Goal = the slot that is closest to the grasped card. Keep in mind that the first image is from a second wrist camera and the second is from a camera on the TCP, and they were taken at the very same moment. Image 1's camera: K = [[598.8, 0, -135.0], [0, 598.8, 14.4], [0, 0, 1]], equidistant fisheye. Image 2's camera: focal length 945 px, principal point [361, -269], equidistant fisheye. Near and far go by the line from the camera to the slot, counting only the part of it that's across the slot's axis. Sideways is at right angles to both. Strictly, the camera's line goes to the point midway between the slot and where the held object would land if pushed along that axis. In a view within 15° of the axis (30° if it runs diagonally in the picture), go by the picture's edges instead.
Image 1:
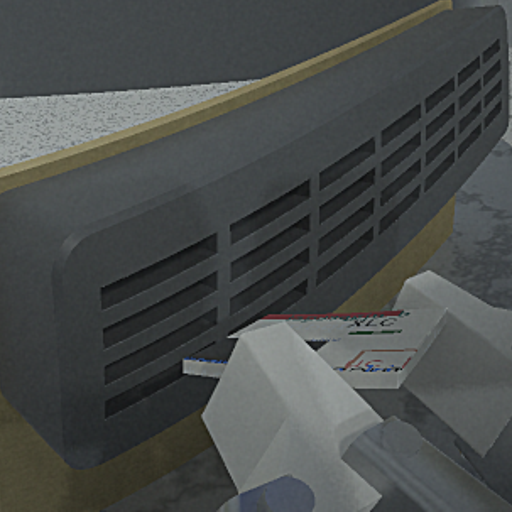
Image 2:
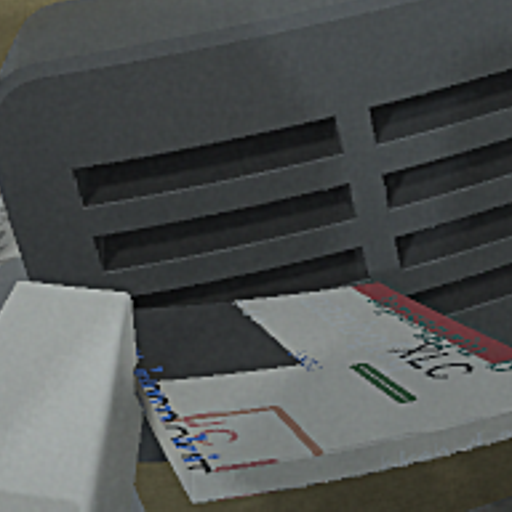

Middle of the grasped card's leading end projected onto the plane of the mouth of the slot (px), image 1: [165, 309]
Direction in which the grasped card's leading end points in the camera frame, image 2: [-0.38, 0.31, 0.87]
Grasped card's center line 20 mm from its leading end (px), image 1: [346, 345]
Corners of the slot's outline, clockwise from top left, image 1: [103, 329], [218, 270], [218, 290], [104, 350]
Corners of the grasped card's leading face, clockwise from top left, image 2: [103, 310], [377, 282], [378, 303], [105, 333]
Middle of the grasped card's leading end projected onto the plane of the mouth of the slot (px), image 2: [226, 231]
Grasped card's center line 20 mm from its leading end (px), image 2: [331, 385]
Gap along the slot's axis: 16 mm
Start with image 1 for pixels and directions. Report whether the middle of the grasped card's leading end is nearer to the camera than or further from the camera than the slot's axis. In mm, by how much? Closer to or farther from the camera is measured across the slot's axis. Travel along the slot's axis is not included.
0 mm
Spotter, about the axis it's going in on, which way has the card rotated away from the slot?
Clockwise
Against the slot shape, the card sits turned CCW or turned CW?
CW
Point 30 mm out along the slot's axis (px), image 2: [272, 406]
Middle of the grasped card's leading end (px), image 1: [229, 341]
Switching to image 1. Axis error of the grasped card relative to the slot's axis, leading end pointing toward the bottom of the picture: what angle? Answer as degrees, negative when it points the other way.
17.6
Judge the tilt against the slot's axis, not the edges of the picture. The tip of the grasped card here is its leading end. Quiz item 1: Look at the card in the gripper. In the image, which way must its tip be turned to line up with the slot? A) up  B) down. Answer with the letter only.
A
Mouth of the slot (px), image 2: [226, 231]
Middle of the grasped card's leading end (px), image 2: [246, 310]
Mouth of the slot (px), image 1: [165, 309]
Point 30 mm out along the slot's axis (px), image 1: [298, 375]
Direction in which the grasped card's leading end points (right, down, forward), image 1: [-0.38, 0.31, 0.87]
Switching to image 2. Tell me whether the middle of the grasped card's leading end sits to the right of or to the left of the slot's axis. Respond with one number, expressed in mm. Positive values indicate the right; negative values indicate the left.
0
